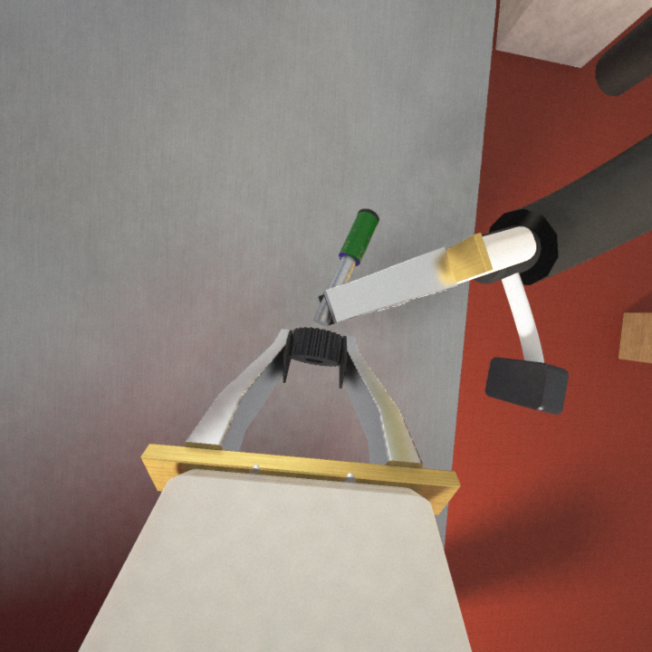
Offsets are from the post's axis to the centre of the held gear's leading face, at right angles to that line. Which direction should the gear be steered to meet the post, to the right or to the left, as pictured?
It should be steered to the left.
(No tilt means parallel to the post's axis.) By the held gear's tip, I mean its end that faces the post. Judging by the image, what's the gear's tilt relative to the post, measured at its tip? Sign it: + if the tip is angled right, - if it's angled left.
-14°
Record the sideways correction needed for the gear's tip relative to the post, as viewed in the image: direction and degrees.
Right, 14°
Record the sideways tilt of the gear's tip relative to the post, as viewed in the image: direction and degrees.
Left, 14°
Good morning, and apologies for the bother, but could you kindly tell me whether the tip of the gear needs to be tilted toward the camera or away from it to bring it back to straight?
Toward
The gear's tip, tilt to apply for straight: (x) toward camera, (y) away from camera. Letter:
x
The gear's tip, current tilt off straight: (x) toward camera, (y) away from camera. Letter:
y
